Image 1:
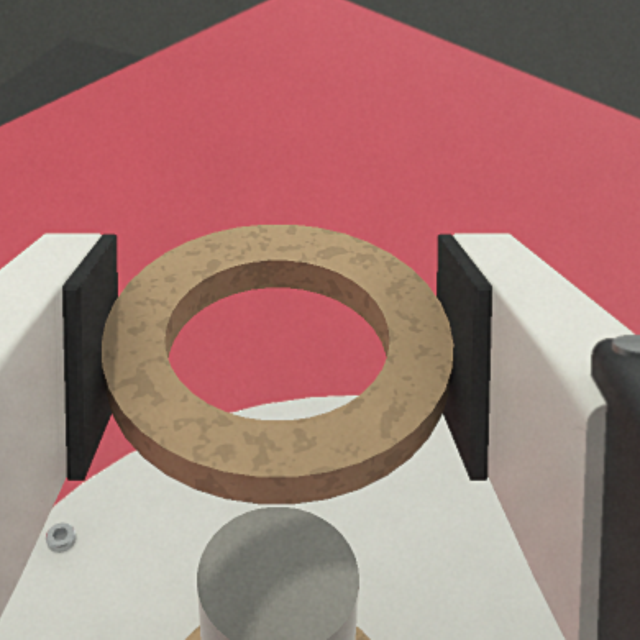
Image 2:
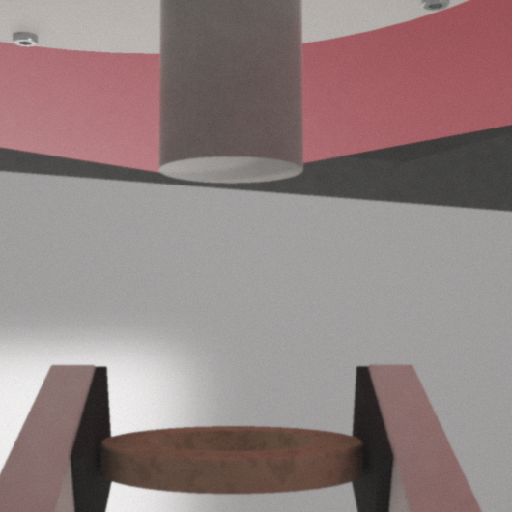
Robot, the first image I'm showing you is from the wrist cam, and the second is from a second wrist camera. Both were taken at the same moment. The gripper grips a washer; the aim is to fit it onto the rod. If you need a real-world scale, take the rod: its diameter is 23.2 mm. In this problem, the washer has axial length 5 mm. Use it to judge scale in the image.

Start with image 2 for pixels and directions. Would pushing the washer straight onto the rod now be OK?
Yes. It's lined up and straight, so guide it straight on.
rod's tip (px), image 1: (278, 575)
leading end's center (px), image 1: (277, 361)
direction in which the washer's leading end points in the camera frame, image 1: [0.00, 0.83, 0.56]
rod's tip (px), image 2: (231, 170)
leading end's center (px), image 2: (231, 439)
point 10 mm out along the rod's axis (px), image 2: (231, 232)
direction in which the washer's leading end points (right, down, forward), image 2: [0.00, -1.00, 0.08]
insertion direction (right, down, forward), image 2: [0.00, -1.00, 0.08]
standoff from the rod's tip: 43 mm
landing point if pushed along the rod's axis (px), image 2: (231, 170)
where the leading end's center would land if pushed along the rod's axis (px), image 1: (277, 574)
